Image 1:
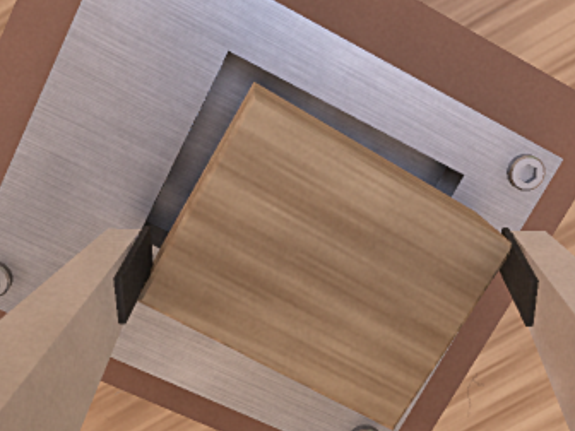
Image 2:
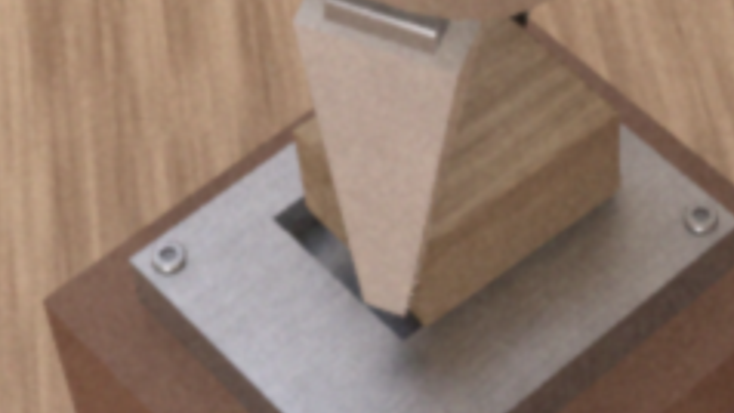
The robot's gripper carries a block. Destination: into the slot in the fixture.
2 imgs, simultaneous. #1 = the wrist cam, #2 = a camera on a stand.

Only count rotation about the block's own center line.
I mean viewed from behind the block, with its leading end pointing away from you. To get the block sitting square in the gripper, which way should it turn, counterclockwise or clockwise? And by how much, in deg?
counterclockwise, 31 deg
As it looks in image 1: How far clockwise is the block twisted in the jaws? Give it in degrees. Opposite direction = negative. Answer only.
31
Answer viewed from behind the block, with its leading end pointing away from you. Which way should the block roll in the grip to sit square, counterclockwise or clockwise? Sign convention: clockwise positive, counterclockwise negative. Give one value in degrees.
-31
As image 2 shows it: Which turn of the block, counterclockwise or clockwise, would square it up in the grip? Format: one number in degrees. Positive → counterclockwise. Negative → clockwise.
31
